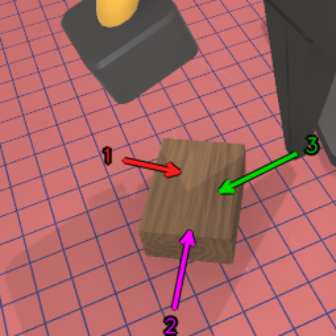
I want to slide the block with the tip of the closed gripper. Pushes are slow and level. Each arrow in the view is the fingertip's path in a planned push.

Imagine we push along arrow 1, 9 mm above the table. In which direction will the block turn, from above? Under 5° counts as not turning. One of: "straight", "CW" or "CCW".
CW
